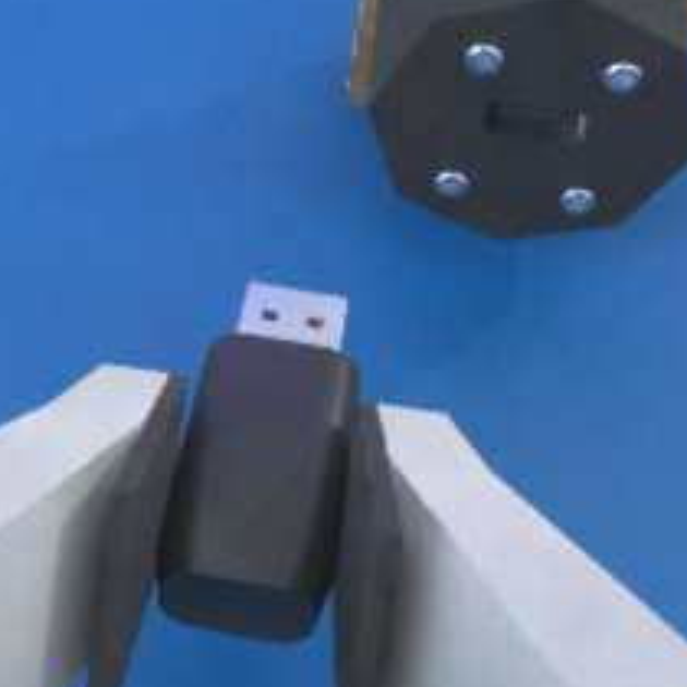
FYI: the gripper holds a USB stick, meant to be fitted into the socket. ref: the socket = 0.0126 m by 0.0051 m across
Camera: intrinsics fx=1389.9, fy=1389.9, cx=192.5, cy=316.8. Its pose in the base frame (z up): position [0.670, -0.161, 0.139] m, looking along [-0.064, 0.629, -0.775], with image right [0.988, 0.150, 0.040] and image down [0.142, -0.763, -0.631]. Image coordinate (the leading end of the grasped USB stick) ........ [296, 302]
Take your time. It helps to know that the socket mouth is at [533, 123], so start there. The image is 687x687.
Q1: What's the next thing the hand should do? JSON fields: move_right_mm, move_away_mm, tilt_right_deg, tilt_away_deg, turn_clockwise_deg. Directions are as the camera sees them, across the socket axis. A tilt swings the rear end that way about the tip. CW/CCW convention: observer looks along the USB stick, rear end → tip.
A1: {"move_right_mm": 27.5, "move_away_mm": -5.3, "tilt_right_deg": 1, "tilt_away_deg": 10, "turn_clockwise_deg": 0}
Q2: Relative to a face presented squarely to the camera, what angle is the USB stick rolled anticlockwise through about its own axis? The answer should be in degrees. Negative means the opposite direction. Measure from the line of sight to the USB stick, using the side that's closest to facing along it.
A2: +1.8
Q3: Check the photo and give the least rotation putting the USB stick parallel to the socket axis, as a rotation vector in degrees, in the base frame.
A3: [10, 0, 2]
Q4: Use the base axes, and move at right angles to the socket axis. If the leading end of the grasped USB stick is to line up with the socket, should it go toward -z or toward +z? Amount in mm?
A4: +z, 8.5 mm
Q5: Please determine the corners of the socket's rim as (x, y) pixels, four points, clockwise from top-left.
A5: [488, 101], [588, 115], [578, 144], [480, 131]
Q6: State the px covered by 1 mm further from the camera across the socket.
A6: 6.0
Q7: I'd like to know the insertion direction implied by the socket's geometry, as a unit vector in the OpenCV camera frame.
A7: [0.15, -0.76, 0.63]
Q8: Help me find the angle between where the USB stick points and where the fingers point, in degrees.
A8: 31.8°
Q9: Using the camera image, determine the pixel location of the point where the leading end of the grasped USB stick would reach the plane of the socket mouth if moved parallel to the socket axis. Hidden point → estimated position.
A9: [317, 144]
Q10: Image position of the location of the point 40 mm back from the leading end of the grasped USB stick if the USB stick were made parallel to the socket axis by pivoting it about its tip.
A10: [255, 598]
